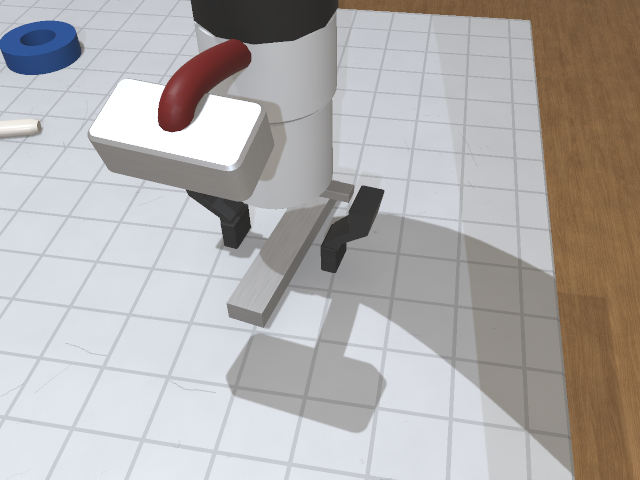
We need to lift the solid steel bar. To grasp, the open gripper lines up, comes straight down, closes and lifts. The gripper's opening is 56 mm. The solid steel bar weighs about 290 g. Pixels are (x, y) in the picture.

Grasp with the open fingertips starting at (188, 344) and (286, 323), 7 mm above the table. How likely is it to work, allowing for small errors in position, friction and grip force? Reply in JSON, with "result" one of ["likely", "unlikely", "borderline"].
{"result": "unlikely"}
